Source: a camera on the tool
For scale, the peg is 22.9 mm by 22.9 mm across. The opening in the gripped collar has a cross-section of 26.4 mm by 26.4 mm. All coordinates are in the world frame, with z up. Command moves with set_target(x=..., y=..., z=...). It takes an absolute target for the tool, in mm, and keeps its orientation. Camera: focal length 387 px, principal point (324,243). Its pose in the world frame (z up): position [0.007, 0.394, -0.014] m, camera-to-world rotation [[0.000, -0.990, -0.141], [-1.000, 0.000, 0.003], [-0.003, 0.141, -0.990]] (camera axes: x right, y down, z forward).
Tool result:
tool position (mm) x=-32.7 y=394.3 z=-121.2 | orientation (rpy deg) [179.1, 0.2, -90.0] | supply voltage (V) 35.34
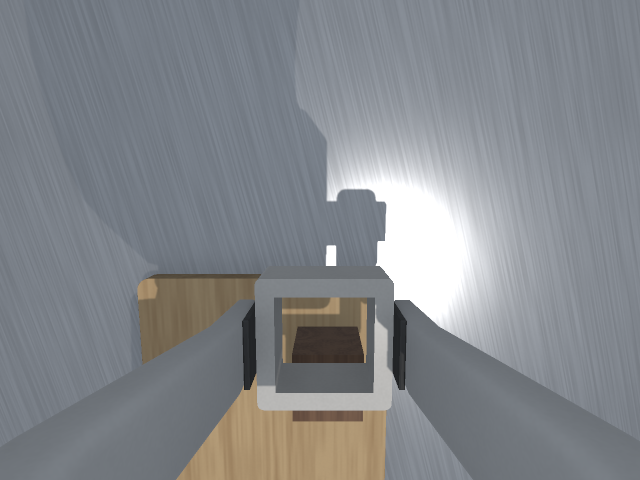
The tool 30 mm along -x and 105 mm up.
set_target(x=-62.7, y=394.3, z=-16.2)
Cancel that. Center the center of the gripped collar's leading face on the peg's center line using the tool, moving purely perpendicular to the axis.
set_target(x=-54.9, y=393.2, z=-121.2)
